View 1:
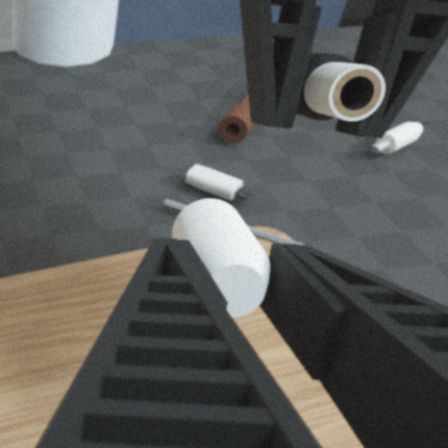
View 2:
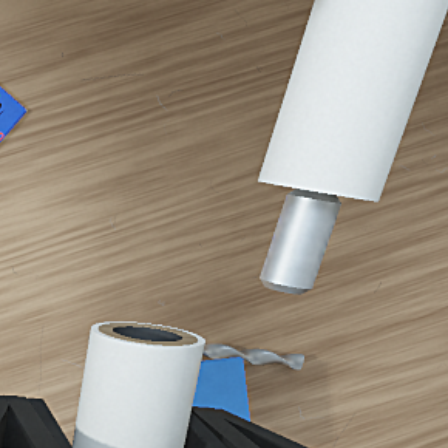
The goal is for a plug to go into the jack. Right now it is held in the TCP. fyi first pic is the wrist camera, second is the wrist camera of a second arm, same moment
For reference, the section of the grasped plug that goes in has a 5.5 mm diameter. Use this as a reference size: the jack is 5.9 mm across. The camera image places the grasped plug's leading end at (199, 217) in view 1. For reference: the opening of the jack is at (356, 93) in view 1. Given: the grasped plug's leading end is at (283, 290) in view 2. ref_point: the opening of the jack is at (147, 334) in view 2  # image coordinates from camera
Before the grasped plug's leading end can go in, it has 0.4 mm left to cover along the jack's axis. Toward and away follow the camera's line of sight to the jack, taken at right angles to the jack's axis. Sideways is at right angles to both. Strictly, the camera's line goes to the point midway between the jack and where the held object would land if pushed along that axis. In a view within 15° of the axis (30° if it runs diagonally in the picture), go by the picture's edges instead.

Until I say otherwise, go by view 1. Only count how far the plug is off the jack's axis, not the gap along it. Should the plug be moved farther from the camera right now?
Yes

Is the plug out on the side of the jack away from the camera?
No

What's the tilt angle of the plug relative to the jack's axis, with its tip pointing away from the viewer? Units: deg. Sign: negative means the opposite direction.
5.7

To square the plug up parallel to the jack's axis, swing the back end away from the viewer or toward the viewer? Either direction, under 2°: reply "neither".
away

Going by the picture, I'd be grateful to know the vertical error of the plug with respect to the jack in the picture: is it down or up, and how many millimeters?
Down, 32 mm

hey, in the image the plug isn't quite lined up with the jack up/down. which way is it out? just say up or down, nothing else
down

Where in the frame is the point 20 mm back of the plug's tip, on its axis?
(214, 247)

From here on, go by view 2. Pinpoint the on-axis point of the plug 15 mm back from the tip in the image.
(329, 153)

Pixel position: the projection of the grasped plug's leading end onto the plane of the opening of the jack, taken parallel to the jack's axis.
(282, 293)

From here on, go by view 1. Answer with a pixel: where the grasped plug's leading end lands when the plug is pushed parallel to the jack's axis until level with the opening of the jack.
(199, 216)

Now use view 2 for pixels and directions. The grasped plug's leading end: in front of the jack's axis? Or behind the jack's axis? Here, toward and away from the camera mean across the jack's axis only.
behind

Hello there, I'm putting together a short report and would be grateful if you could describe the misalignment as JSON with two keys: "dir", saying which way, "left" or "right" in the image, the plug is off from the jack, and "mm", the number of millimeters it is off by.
{"dir": "right", "mm": 11}

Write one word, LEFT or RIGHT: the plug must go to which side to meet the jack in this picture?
LEFT
